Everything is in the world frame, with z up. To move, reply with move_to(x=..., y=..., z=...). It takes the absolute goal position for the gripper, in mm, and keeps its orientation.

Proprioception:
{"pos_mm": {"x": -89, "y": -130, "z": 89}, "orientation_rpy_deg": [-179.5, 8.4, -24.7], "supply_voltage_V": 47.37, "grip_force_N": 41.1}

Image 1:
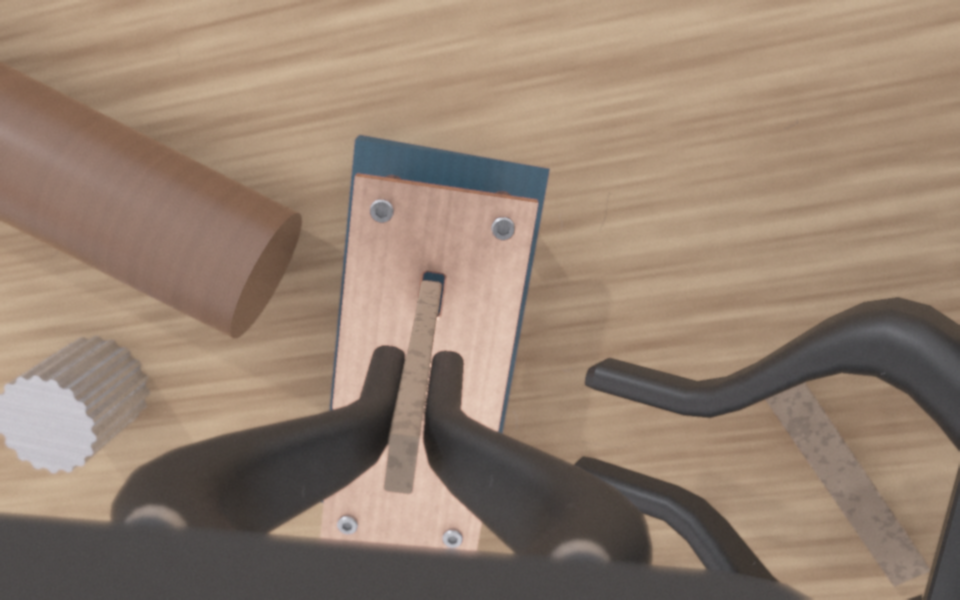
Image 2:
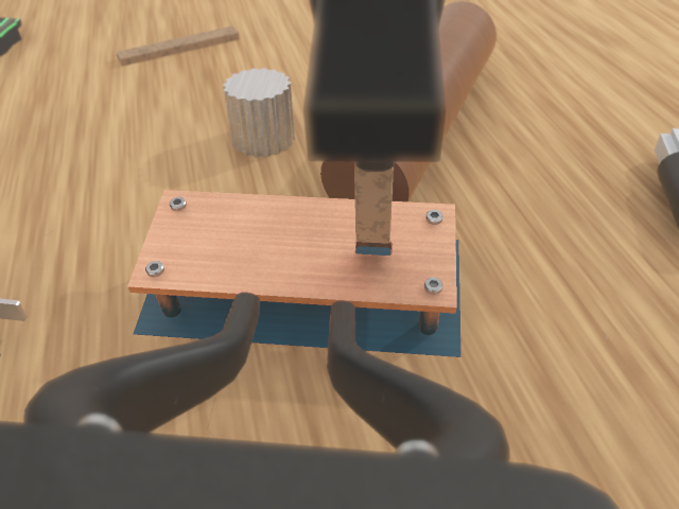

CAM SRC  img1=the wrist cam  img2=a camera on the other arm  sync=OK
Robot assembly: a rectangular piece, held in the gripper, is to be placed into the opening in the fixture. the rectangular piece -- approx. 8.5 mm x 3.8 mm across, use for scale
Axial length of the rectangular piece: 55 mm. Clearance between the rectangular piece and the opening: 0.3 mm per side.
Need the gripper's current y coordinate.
-130 mm
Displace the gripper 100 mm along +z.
move_to(x=-89, y=-130, z=189)
